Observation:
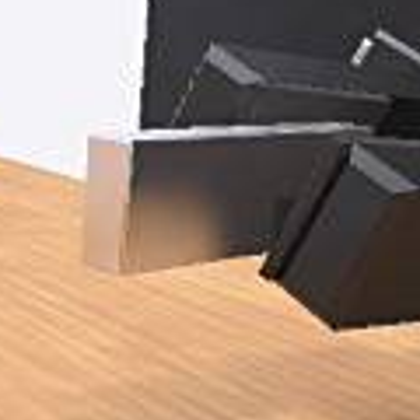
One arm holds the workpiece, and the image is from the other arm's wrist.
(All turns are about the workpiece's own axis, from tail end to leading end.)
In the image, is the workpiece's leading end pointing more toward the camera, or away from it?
toward

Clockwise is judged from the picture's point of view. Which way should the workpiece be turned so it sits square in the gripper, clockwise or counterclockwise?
clockwise
